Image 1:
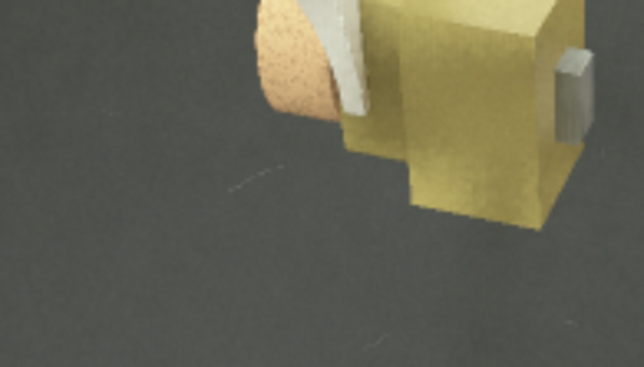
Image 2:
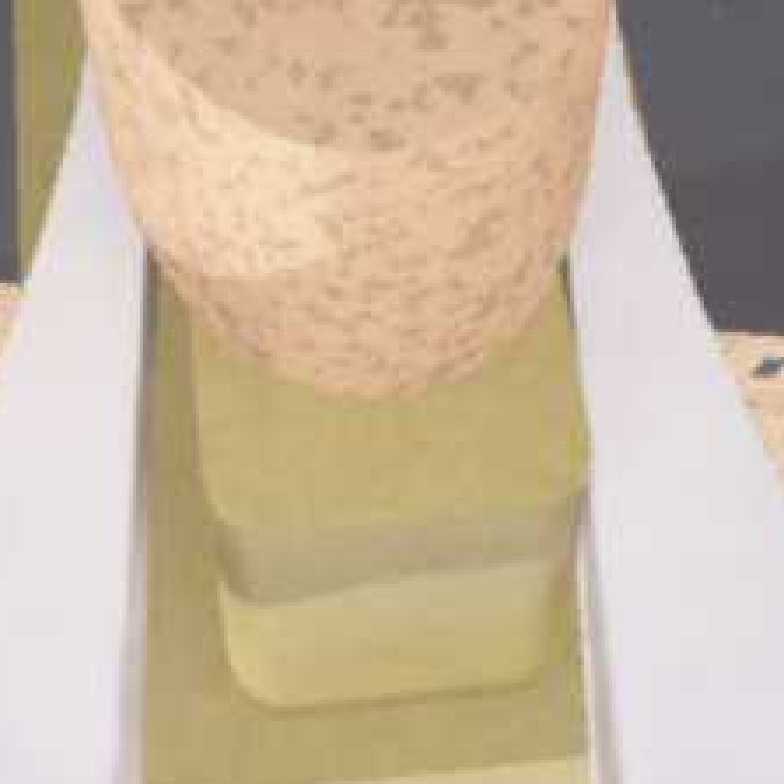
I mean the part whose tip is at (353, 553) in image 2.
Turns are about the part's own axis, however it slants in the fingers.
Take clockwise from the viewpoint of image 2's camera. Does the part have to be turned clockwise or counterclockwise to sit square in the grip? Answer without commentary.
Clockwise
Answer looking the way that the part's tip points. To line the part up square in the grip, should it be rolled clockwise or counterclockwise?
Clockwise
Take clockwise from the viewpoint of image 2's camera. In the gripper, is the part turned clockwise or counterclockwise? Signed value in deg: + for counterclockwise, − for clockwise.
6
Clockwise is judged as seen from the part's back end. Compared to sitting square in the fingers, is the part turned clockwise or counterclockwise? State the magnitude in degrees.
Counterclockwise, 6 degrees
